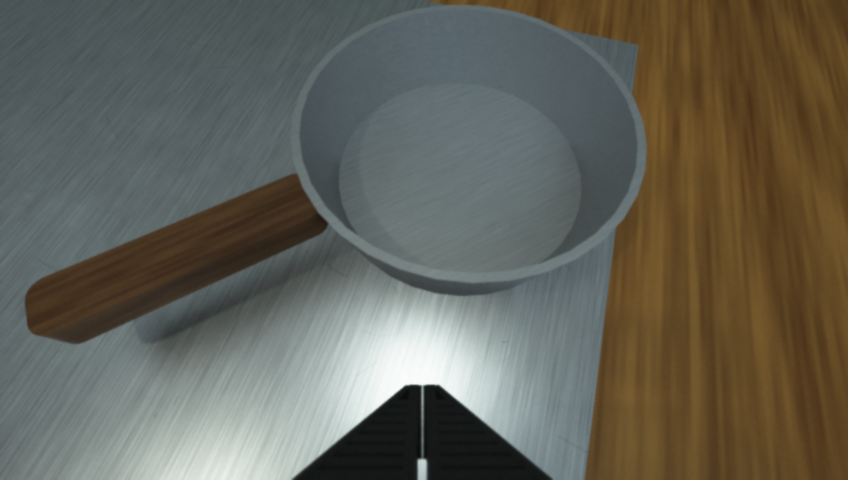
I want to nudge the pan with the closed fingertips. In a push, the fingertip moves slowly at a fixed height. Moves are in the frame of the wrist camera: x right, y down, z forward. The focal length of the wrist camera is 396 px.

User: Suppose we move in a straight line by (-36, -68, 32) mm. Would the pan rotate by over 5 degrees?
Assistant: Yes.
